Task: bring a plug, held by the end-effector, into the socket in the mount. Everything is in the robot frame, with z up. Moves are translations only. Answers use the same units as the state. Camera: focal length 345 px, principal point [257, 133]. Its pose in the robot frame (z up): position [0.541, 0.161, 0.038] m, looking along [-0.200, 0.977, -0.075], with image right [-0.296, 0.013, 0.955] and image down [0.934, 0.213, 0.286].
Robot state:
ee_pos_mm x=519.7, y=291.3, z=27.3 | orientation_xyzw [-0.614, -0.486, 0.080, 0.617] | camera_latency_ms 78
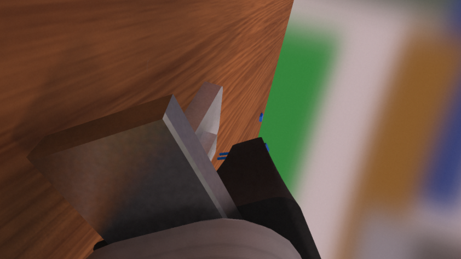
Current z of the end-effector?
27.3 mm
